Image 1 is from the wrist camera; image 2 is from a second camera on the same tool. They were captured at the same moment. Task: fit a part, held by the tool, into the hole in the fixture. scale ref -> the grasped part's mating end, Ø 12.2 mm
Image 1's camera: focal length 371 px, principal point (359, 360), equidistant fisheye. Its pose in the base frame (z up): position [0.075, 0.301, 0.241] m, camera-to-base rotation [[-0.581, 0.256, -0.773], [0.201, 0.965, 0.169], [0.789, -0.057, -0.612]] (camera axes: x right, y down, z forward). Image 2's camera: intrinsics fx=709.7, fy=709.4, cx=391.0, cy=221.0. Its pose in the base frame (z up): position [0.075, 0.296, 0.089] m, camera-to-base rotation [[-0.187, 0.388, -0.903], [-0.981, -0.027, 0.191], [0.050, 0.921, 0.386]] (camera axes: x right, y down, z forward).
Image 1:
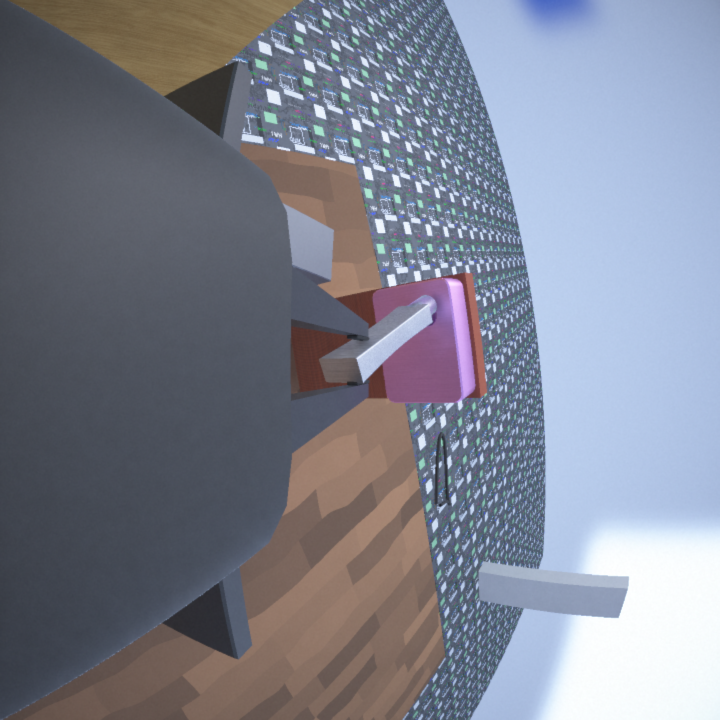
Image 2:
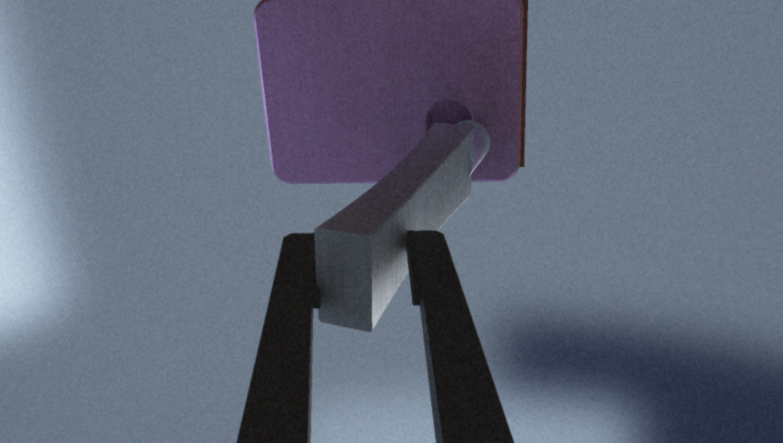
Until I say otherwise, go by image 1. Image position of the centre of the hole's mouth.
(425, 315)
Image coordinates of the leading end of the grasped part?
(427, 305)
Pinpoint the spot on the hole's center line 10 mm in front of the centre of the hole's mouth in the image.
(417, 316)
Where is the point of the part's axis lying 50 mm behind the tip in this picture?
(385, 336)
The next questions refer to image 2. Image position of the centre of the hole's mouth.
(449, 124)
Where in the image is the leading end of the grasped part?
(469, 140)
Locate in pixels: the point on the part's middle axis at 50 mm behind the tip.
(411, 205)
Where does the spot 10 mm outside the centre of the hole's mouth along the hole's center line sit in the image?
(448, 134)
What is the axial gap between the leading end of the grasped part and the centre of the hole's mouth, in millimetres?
3 mm
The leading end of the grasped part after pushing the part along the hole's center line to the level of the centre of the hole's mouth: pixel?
(469, 137)
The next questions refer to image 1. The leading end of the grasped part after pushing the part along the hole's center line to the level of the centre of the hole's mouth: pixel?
(429, 304)
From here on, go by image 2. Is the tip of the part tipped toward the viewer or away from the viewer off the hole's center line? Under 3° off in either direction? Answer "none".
none
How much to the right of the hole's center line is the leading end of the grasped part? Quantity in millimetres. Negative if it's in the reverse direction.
6
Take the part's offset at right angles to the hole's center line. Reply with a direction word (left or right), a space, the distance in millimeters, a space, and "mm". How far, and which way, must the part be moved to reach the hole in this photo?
left 6 mm
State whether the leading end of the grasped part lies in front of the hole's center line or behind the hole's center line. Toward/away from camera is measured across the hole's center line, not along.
Behind
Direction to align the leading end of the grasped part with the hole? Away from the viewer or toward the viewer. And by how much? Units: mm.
Toward, 3 mm
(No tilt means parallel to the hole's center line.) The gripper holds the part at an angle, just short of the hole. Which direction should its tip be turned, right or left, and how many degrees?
Left, 15 degrees
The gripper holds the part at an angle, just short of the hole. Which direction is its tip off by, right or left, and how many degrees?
Right, 15 degrees
